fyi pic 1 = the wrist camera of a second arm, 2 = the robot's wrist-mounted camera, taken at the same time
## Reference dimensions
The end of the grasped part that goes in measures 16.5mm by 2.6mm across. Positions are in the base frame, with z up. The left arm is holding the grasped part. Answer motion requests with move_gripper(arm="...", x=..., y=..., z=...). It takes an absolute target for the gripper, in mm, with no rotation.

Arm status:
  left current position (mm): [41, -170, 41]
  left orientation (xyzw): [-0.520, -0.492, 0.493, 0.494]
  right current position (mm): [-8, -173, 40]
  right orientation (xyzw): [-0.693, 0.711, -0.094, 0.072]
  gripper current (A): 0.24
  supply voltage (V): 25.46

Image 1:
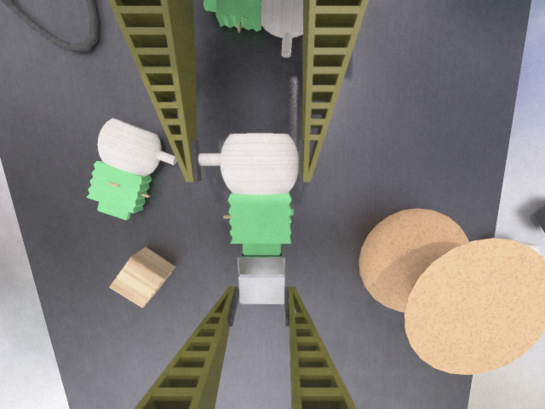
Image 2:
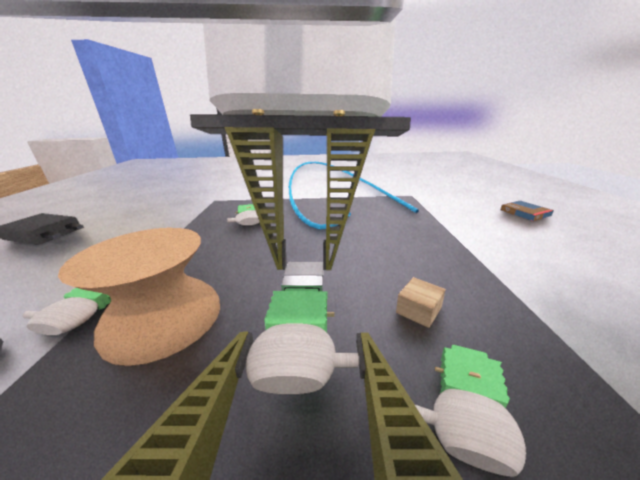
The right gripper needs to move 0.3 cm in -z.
move_gripper(arm="right", x=-8, y=-173, z=37)
